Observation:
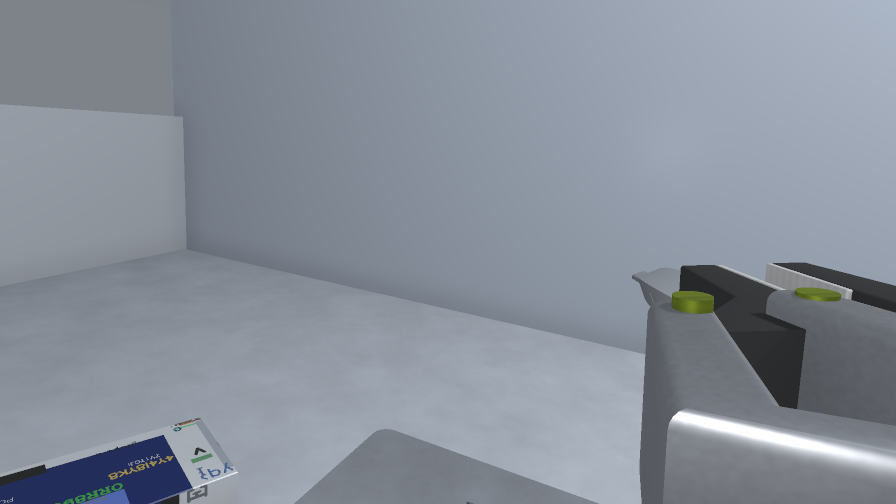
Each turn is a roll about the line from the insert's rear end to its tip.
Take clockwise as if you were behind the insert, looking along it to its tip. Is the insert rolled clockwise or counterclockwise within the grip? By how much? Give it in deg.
20° counterclockwise
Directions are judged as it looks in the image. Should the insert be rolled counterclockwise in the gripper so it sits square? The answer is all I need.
No
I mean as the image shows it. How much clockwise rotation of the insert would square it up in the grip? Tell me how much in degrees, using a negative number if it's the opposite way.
20
